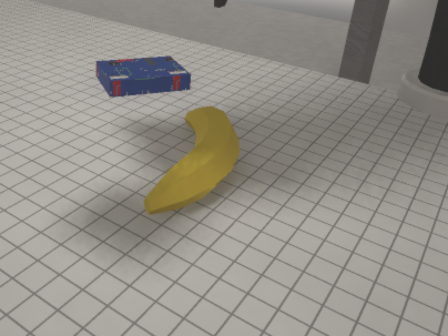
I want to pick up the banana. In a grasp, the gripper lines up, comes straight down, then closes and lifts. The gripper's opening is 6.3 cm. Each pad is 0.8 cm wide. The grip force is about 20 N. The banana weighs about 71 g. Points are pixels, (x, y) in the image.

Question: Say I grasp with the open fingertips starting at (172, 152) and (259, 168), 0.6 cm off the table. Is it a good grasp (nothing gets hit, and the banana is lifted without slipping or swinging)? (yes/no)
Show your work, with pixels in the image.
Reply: Way in: clear.
The fingers overlap it by 2.1 cm from their tips.
Width at the pads: 3.2 cm
Once gripped, the pads press on it head-on.
Weight: about 71 g
Center of mass: (206, 149), 0.8 cm horizontally from the middle of where it's gripped
The pads can hold that.
Answer: yes
